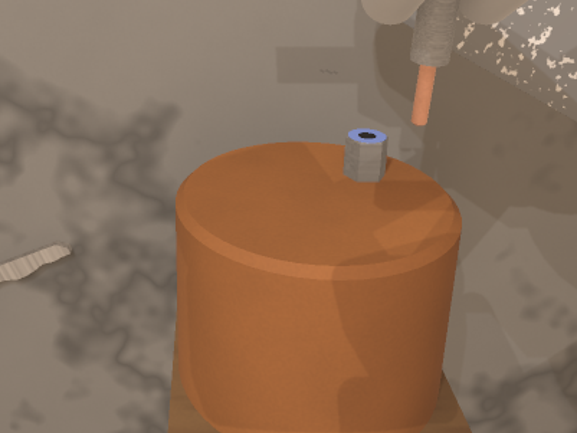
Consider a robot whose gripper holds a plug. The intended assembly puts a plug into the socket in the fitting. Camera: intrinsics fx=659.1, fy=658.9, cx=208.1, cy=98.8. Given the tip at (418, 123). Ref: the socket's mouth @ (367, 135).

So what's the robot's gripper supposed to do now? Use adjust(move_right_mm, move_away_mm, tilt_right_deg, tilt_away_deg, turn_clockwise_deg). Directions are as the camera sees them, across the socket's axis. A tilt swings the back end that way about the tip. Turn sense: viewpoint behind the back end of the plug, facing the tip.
adjust(-12.3, -11.7, -3, 5, 0)
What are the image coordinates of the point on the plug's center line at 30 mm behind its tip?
(436, 13)
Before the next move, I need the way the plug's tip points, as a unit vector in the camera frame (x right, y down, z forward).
[-0.02, 0.91, 0.42]
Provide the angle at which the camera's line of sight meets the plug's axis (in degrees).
65 degrees
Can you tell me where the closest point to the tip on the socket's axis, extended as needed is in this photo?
(367, 134)
